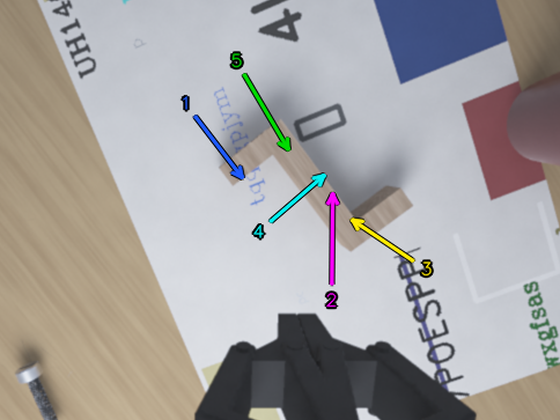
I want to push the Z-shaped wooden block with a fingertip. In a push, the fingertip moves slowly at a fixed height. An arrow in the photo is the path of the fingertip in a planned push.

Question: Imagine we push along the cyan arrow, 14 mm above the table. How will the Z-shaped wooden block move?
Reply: It slides along with almost no turn.
